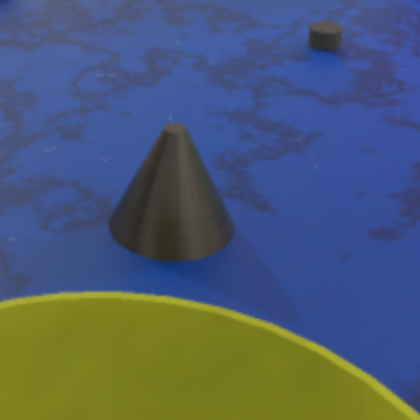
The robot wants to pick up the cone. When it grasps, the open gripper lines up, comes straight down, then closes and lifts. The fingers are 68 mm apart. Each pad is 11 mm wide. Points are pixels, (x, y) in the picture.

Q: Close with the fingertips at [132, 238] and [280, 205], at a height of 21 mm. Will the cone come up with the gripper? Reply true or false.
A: false
